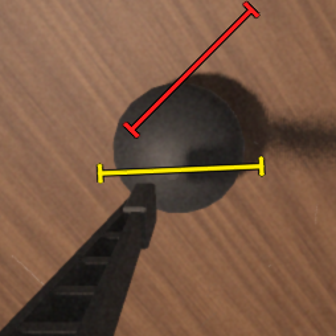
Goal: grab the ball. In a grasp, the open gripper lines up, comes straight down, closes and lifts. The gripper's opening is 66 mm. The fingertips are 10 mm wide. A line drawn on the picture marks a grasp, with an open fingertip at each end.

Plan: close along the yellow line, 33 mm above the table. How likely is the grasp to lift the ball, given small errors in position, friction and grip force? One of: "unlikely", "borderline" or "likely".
likely
